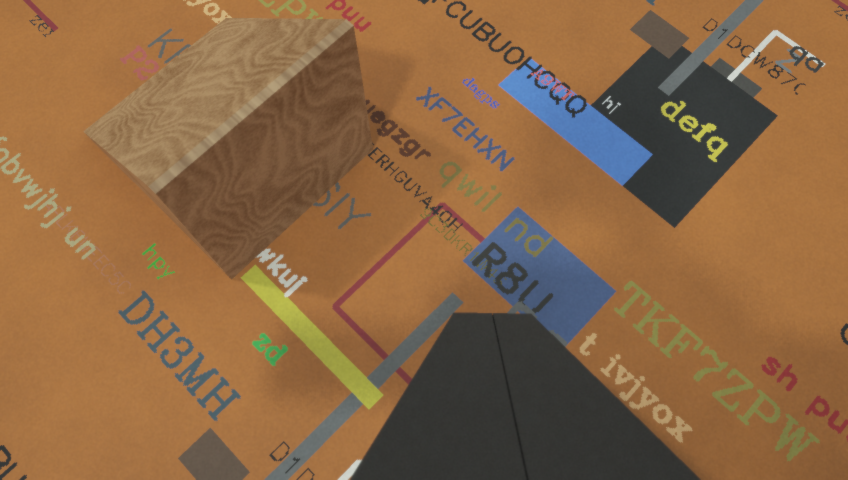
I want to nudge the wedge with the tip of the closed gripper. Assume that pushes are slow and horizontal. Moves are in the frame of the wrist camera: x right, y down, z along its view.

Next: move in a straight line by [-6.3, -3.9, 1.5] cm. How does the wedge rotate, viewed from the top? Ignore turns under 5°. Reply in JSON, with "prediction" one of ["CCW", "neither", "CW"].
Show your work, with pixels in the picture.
The push goes from [491, 324] to [146, 105].
In the picture, it goes mostly left.
The center of mass is at [234, 129]. Projected to the push's height, it's at [199, 63].
The push's line passes below the center of mass.
Pushing left, below the center of mass, turns it clockwise.
Answer: {"prediction": "CW"}
